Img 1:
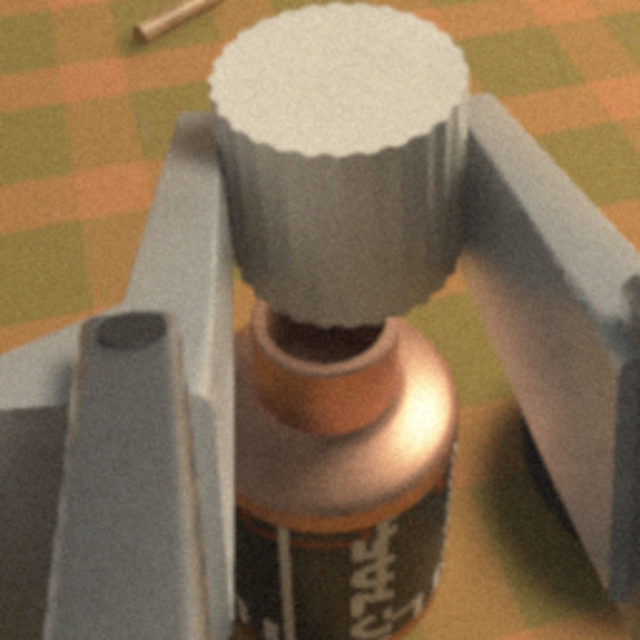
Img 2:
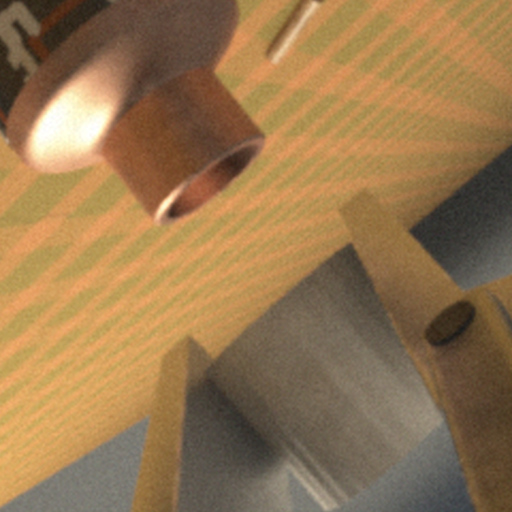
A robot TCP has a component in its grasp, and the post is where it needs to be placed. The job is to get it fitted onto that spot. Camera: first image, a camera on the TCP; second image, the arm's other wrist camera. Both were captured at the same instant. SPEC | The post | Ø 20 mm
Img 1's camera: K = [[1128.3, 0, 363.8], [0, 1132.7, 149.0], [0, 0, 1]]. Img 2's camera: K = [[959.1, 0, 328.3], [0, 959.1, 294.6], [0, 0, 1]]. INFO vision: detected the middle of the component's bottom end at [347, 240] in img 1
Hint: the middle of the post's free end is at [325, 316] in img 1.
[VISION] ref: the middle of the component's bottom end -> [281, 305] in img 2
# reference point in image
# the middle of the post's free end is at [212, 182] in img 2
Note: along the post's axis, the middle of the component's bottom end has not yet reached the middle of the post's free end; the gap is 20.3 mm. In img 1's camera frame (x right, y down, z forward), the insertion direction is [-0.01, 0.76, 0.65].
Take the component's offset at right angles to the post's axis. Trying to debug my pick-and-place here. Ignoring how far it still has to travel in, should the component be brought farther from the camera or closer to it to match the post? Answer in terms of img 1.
Farther
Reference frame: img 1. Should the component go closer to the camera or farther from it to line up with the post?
Farther
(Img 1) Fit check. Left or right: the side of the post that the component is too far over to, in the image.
Right
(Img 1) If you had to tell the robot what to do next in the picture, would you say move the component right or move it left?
I'd say move it left.
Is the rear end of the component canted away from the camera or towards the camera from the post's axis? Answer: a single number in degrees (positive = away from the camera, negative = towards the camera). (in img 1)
0.6
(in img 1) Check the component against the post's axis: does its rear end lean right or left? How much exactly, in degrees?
left, 2.4 degrees
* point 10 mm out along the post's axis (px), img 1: [324, 264]
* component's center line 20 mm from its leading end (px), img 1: [340, 105]
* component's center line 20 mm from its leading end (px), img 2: [379, 417]
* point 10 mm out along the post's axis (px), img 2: [256, 236]
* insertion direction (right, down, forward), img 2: [-0.63, -0.78, 0.05]
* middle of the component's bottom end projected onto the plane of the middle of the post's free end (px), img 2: [188, 190]
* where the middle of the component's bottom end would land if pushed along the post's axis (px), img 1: [347, 352]
